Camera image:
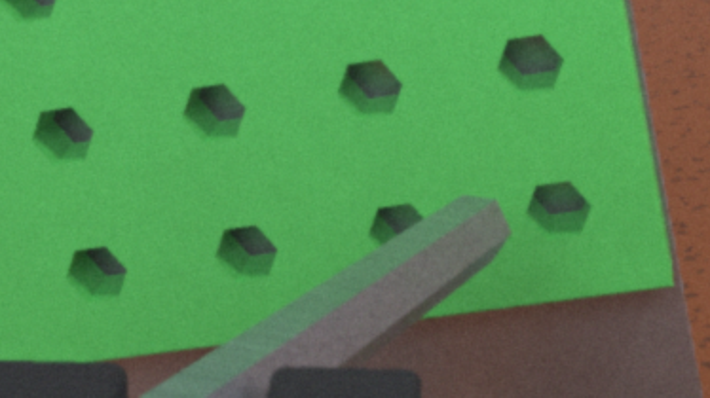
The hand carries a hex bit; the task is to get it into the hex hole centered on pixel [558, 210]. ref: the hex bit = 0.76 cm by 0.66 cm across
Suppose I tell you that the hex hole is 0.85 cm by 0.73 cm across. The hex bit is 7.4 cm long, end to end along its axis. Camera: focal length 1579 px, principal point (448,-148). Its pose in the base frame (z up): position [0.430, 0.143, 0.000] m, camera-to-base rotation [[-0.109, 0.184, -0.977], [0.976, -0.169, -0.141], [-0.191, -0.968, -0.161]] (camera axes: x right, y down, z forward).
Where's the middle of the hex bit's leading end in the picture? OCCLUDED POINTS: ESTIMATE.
(479,226)
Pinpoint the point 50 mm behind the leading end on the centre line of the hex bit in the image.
(278,368)
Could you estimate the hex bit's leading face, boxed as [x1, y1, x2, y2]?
[451, 198, 506, 254]
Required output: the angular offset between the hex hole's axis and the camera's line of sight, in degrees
24°
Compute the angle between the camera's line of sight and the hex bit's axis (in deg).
22°
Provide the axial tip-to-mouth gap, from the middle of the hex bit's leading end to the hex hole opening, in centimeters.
2.7 cm
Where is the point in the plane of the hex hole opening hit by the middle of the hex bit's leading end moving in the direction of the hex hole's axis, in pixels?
(498,136)
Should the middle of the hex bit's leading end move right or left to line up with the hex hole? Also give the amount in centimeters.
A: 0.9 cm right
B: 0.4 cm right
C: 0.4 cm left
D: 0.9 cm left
A
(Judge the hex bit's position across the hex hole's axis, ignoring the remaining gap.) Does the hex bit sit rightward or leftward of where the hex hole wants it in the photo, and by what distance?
Leftward, 9 mm
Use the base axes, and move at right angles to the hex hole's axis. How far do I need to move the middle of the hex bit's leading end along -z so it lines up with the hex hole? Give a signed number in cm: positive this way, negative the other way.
+1.1
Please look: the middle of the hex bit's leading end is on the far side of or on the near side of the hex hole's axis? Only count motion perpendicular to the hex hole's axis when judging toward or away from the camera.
Near side
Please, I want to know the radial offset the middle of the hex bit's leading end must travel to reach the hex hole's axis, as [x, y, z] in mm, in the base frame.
[0.0, 5.5, -10.7]
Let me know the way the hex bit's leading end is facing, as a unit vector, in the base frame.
[-0.96, 0.19, -0.22]
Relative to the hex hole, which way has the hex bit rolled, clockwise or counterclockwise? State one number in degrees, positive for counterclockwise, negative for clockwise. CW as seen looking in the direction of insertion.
-12
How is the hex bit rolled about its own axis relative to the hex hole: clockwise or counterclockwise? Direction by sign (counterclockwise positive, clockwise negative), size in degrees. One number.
-12
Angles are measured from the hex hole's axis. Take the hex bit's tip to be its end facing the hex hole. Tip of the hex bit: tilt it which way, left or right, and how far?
14° to the left
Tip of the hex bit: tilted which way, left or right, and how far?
14° to the right
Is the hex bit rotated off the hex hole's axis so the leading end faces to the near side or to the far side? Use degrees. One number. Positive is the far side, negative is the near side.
+9
